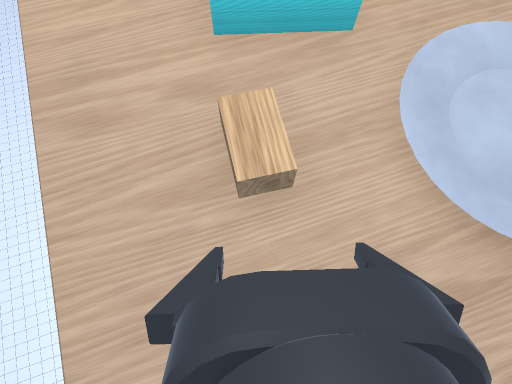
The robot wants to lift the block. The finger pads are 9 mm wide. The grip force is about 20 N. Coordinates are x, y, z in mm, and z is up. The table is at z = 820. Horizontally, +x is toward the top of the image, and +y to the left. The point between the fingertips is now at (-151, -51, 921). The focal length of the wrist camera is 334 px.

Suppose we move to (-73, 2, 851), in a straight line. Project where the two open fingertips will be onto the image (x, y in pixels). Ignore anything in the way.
(161, 167) and (243, 165)

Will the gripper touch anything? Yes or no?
Yes

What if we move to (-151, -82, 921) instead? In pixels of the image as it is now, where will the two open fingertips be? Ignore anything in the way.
(291, 254) and (421, 250)

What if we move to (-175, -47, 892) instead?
(217, 314) and (335, 310)

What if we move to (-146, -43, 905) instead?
(209, 252) and (327, 248)

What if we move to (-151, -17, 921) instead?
(146, 254) and (278, 250)

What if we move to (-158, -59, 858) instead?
(243, 287) and (340, 284)

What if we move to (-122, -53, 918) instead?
(229, 198) and (350, 195)

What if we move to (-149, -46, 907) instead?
(215, 257) and (336, 254)

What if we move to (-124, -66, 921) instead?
(255, 200) and (378, 197)
